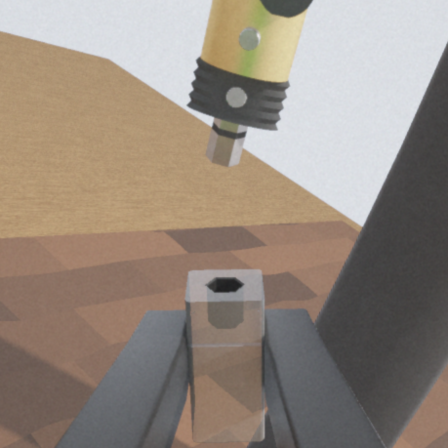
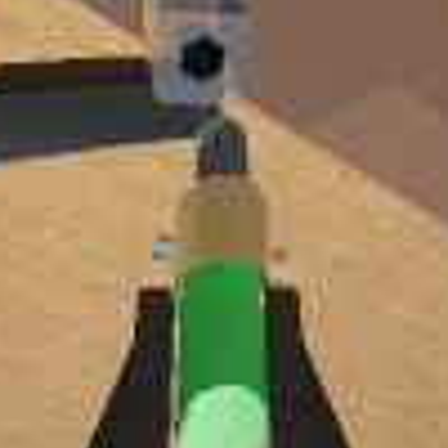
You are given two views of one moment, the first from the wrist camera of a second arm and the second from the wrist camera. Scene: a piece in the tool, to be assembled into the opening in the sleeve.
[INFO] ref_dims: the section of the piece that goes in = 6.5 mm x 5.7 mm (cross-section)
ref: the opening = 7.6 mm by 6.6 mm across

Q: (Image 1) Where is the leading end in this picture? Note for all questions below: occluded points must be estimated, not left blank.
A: (221, 160)
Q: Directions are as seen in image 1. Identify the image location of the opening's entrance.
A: (224, 284)
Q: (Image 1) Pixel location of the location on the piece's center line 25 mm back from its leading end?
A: (254, 26)
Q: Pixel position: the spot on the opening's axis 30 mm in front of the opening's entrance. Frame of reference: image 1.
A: (221, 141)
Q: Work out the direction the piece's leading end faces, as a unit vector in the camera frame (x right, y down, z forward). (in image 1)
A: [-0.24, 0.85, 0.48]
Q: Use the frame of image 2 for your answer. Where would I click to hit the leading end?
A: (220, 130)
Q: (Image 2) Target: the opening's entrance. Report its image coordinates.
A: (202, 59)
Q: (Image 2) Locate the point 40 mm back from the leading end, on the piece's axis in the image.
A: (220, 363)
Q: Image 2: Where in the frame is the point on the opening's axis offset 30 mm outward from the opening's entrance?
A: (226, 142)
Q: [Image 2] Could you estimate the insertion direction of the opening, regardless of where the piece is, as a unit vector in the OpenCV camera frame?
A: [-0.12, -0.29, 0.95]
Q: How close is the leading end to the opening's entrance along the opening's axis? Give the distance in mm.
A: 26.5 mm
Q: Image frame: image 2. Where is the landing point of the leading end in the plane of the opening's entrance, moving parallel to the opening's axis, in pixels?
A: (200, 59)
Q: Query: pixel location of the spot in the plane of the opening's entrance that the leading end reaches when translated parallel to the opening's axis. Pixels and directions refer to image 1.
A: (224, 285)
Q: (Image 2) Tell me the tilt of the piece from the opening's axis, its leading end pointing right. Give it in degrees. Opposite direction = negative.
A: 9.8
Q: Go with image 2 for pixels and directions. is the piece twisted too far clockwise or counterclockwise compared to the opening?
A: clockwise
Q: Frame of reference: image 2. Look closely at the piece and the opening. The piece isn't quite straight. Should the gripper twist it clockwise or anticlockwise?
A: anticlockwise
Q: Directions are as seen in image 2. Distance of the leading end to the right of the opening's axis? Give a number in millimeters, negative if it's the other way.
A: -0.4
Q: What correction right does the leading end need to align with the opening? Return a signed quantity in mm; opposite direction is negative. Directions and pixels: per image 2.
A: 0.4
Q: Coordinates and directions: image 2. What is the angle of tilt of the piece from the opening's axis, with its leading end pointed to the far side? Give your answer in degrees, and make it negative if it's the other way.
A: -12.0
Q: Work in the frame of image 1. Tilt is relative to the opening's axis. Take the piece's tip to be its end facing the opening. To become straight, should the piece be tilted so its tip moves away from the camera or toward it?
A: It should be tilted so its tip moves toward the camera.
